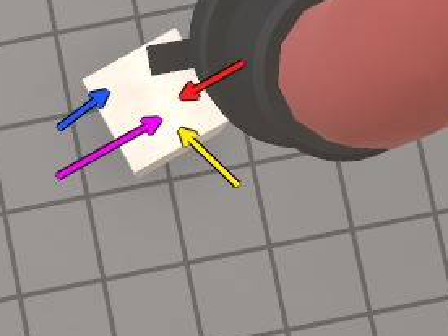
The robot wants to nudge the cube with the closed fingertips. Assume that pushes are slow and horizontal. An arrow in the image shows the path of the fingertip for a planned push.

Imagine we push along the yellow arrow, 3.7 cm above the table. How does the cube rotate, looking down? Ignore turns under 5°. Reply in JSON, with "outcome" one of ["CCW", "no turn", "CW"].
{"outcome": "no turn"}
